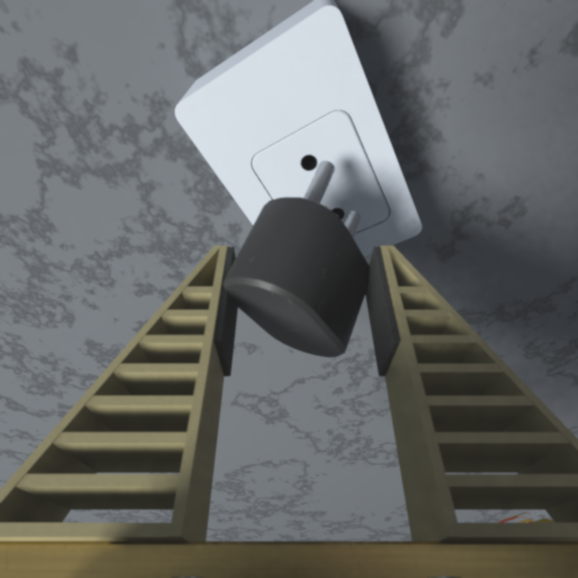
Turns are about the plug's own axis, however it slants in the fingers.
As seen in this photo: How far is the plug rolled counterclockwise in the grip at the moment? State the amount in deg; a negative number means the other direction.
32

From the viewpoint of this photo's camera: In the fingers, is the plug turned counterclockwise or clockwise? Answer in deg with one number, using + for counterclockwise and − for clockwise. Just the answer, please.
32

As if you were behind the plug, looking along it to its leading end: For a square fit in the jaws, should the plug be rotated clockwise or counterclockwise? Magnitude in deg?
clockwise, 32 degrees
